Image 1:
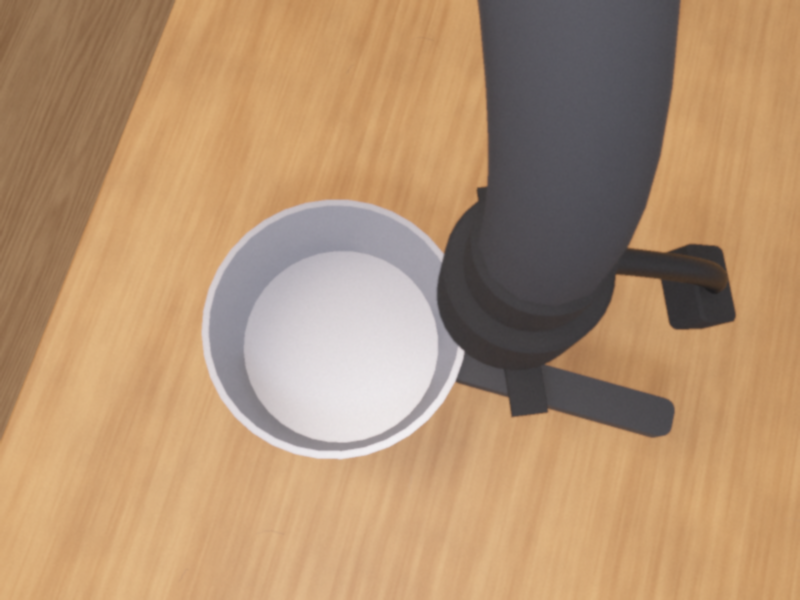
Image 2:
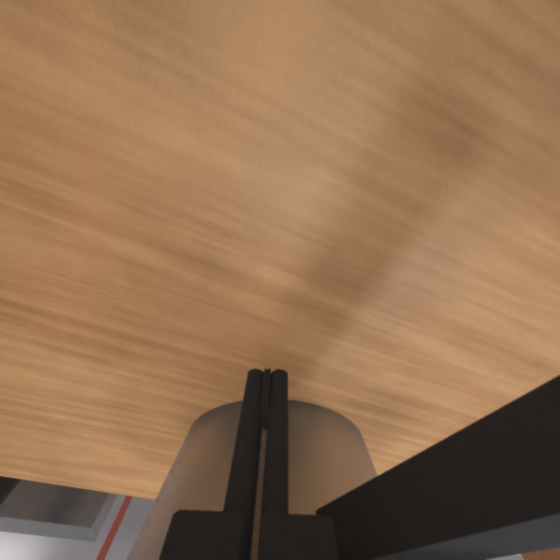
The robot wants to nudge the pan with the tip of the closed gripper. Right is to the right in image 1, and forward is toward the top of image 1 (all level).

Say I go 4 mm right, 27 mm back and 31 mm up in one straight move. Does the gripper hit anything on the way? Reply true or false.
true
